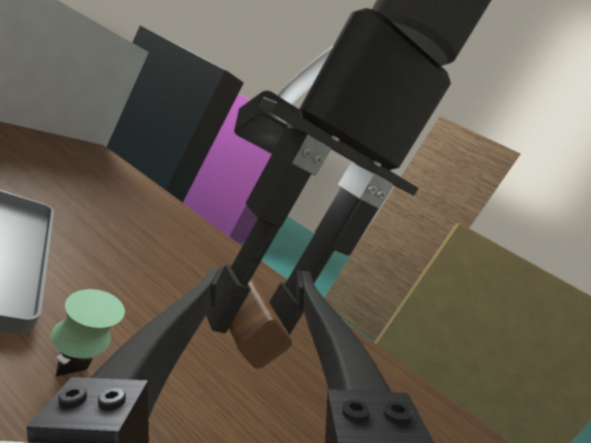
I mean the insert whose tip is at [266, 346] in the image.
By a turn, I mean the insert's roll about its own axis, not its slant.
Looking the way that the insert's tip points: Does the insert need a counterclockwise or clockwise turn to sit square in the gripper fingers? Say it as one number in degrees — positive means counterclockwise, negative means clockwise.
-30
